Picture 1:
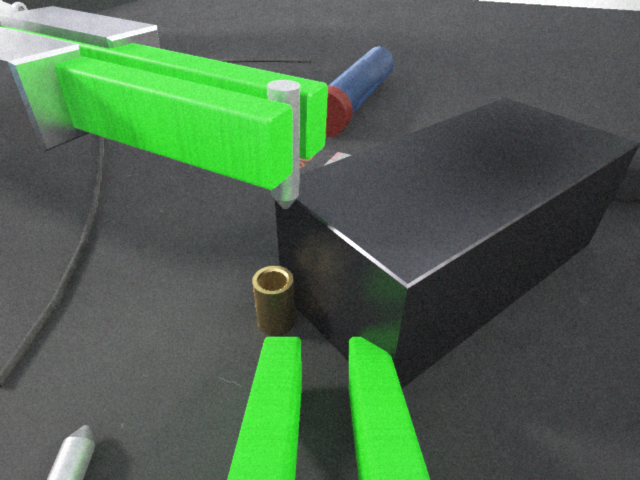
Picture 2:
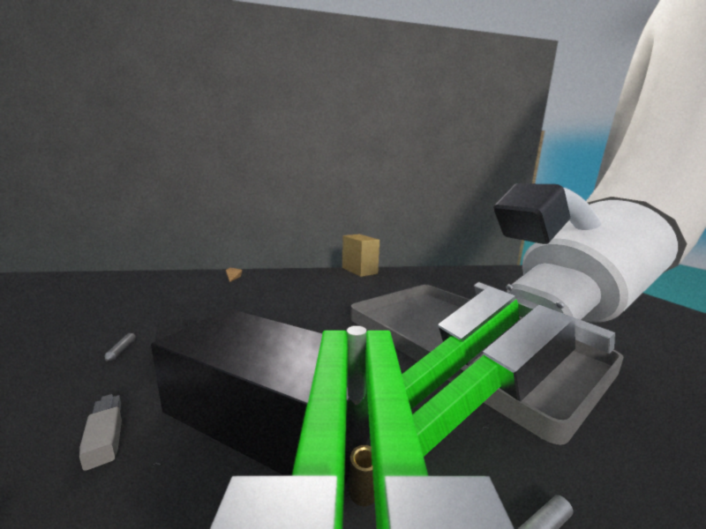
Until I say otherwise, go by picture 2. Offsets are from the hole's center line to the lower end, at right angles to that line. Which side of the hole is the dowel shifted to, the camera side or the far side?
The far side, 3.0 mm.

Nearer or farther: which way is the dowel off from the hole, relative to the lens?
Farther

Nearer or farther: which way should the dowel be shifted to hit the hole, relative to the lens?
Nearer

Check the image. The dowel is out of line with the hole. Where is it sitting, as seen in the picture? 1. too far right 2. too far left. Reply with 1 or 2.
2

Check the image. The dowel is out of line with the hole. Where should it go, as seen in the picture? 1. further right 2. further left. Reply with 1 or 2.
1

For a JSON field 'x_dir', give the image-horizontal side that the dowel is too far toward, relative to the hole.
left

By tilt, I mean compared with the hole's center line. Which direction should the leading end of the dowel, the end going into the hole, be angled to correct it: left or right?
left

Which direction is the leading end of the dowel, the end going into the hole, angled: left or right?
right
